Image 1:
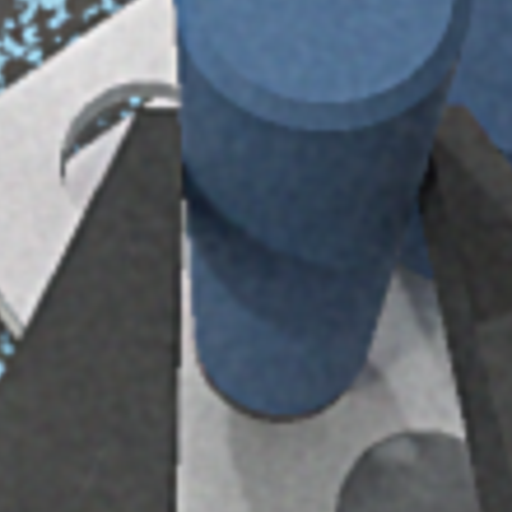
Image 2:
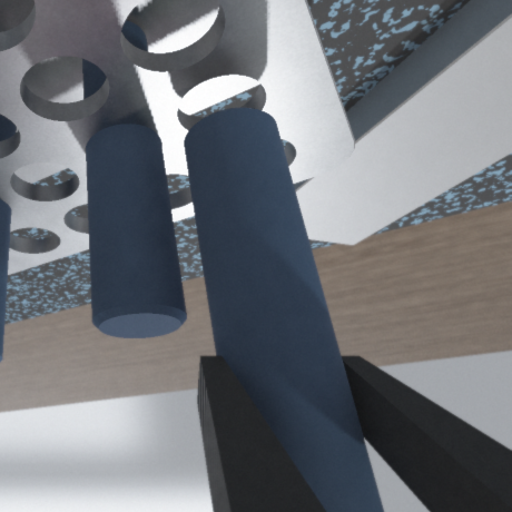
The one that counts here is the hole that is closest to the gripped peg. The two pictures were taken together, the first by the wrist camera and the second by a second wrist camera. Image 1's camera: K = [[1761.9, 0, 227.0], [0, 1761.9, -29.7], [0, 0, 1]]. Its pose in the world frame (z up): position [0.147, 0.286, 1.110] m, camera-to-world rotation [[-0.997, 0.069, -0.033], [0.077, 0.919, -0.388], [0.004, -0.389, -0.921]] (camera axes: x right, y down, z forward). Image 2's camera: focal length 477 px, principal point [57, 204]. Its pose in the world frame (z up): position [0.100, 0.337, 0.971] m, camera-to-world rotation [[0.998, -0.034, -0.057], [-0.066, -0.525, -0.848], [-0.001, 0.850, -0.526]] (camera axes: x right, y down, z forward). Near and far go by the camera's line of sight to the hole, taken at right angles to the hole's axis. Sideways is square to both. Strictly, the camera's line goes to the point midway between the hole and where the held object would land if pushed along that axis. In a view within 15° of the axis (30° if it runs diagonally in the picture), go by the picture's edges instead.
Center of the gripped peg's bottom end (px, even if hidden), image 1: [282, 326]
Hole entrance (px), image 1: [279, 334]
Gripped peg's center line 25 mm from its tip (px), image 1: [289, 268]
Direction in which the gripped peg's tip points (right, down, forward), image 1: [0.00, 0.44, 0.90]
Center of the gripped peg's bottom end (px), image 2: [228, 132]
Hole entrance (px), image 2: [220, 107]
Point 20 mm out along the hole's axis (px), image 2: [235, 170]
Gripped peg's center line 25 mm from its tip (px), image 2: [247, 222]
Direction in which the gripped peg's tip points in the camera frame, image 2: [0.00, -0.88, 0.48]
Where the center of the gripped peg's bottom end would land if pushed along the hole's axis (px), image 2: [221, 105]
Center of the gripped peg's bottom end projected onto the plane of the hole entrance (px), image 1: [280, 341]
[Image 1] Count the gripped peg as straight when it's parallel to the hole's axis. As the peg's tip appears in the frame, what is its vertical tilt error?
Tip tilted down
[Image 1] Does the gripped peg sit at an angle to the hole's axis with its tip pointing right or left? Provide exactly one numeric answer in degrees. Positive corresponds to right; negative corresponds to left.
0.1
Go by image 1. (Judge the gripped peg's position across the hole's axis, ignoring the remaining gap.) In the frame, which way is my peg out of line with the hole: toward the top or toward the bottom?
bottom
